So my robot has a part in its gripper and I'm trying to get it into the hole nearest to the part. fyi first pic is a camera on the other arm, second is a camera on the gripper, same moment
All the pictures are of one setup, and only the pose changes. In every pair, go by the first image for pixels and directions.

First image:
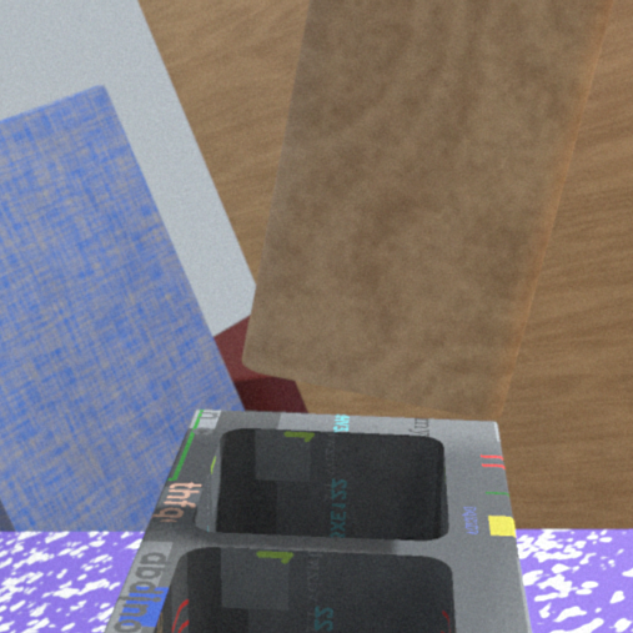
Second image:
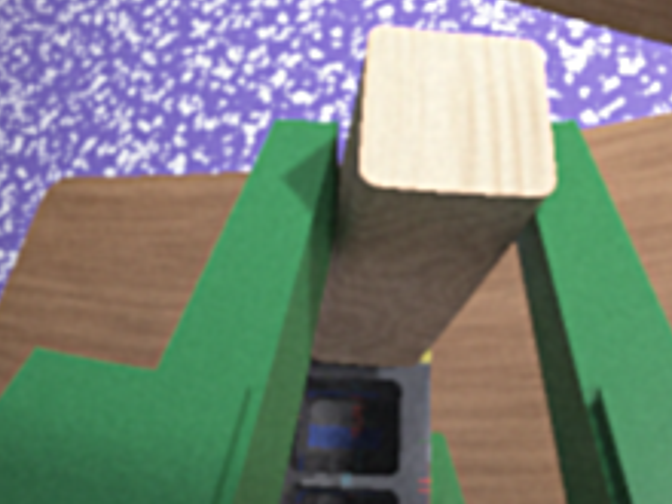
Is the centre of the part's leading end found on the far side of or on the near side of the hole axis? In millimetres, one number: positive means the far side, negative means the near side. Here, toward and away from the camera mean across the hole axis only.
-3.9

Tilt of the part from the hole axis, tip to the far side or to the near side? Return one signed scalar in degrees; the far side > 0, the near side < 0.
0.6

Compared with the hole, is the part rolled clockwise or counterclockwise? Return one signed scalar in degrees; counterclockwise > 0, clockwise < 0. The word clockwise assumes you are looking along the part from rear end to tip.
0.3
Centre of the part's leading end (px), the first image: [374, 349]

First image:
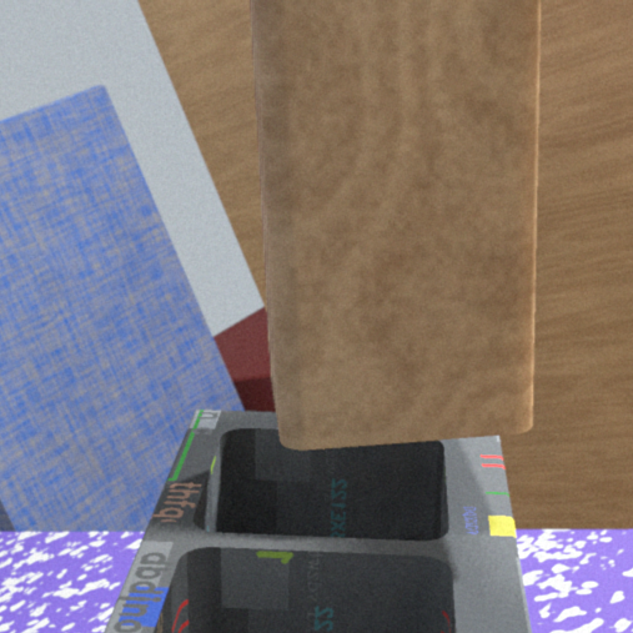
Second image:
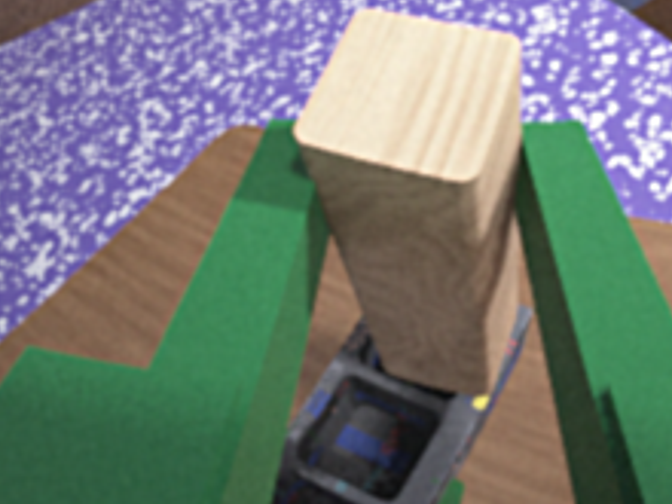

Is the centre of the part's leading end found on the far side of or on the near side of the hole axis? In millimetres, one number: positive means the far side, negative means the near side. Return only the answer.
-0.6

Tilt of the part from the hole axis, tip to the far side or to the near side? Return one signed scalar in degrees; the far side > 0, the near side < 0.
-0.4

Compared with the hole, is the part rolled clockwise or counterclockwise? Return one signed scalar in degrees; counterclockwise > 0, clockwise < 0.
8.6
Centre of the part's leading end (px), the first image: [393, 395]

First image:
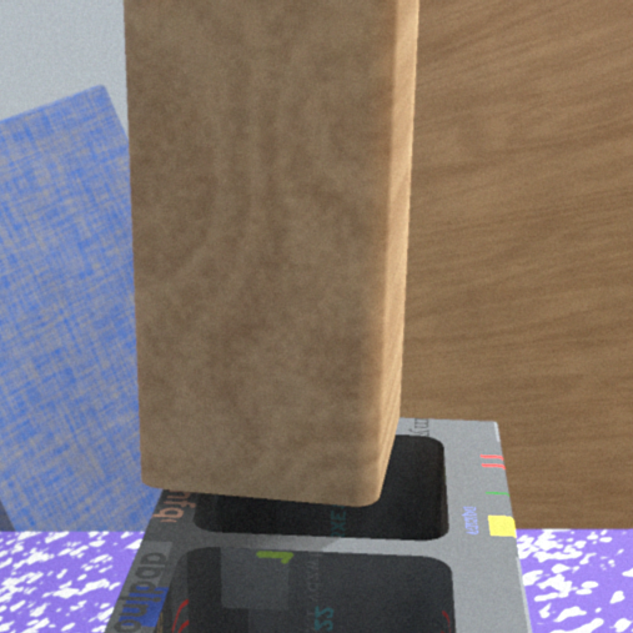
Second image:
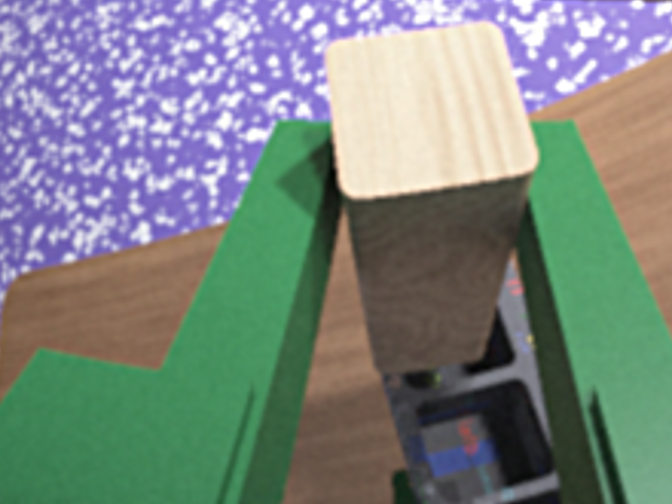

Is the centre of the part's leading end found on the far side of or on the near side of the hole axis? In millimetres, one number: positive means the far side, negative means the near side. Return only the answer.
4.2

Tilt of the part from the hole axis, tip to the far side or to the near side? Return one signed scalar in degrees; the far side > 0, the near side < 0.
1.6

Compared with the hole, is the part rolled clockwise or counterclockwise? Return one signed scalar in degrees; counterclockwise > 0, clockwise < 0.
-5.5
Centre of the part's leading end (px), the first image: [278, 444]

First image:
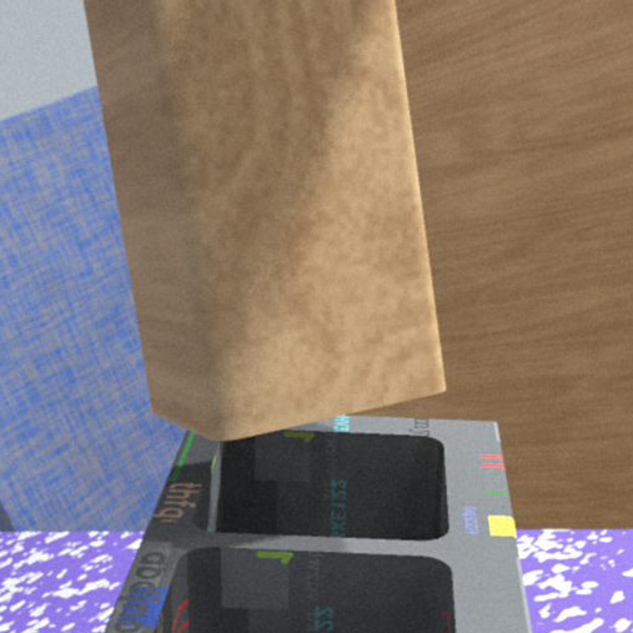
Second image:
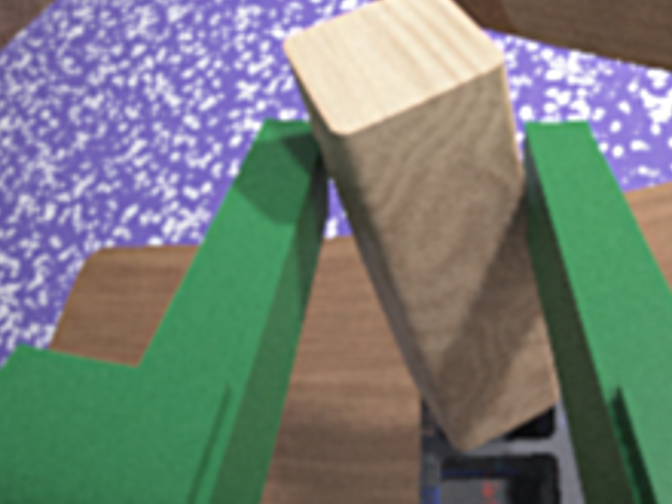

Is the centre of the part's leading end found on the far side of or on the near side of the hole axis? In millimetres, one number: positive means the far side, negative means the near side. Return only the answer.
-1.4

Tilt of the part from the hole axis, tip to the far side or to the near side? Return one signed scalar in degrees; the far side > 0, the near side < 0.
-12.1

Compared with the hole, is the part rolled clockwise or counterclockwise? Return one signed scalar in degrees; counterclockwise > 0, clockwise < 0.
27.4
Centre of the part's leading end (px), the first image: [294, 401]

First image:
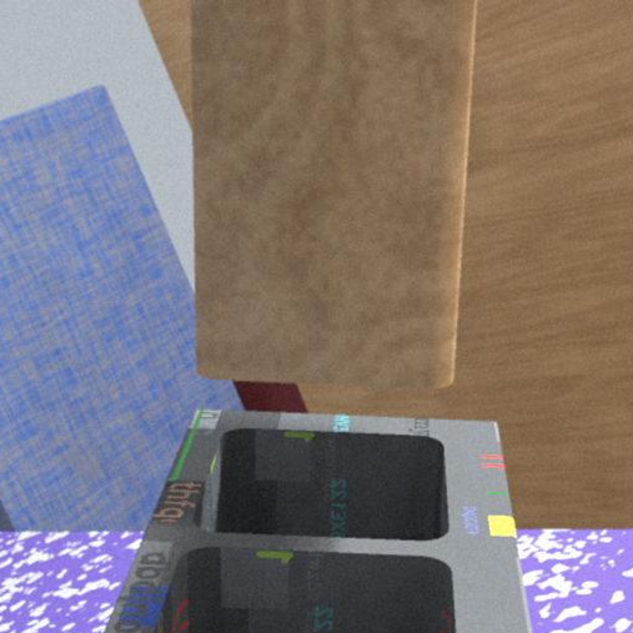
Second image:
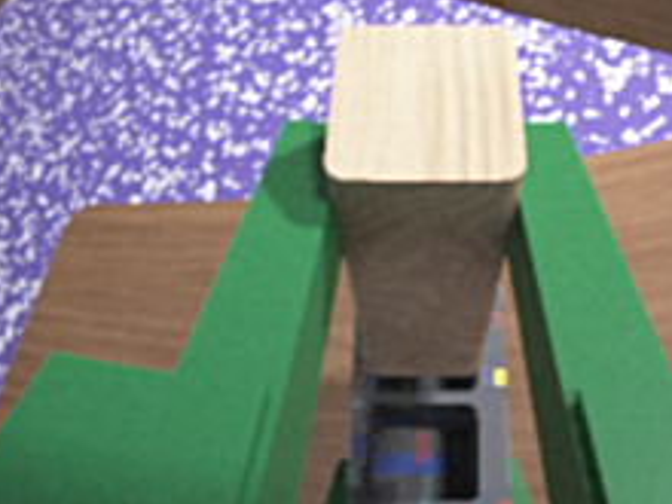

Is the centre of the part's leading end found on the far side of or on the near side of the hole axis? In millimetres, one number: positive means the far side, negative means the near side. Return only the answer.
0.0

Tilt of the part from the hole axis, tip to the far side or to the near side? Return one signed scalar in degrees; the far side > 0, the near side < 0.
0.0

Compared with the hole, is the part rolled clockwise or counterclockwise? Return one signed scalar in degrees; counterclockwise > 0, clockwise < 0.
0.0
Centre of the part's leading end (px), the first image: [330, 340]
